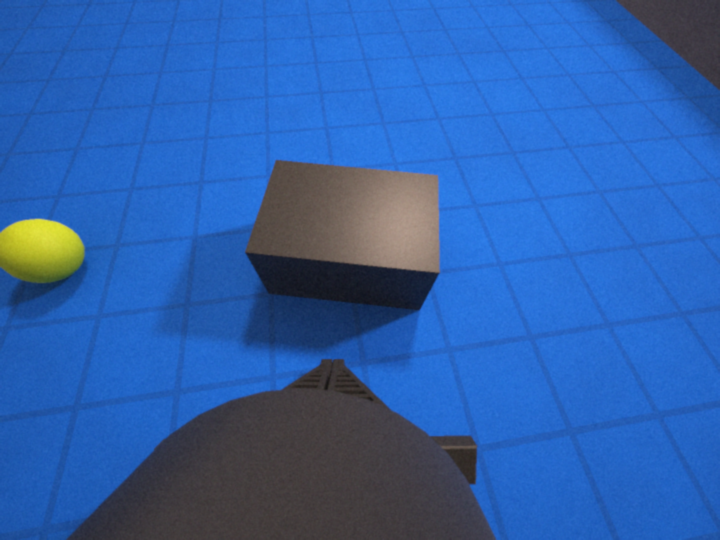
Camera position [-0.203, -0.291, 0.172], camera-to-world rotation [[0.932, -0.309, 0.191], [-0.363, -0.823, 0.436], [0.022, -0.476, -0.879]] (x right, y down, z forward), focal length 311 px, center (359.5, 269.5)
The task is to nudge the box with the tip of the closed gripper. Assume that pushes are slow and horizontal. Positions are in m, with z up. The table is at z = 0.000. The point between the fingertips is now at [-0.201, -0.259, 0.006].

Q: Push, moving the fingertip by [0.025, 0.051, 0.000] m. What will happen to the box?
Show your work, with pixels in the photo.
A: The push goes from [332, 371] to [345, 273].
In the photo, it goes mostly up.
The center of mass is at [349, 237]. Projected to the push's height, it's at [350, 253].
The push's line passes through the center of mass.
Pushing up, through the center of mass, slides it with almost no turn.
Answer: It slides along with almost no turn.

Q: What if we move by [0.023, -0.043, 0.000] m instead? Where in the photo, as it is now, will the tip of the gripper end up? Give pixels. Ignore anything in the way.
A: [408, 442]

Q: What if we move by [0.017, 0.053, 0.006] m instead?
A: [330, 272]

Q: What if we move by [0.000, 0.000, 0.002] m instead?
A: [332, 371]

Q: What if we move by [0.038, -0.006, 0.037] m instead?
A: [416, 335]

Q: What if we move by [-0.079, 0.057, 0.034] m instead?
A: [121, 301]

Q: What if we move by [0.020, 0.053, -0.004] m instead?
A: [335, 277]

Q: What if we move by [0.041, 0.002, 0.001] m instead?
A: [403, 340]
